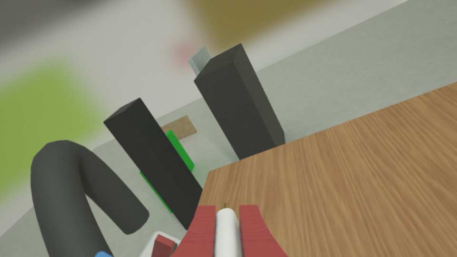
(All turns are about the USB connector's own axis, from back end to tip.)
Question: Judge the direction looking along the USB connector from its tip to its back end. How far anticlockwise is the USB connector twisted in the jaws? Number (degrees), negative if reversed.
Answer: -20
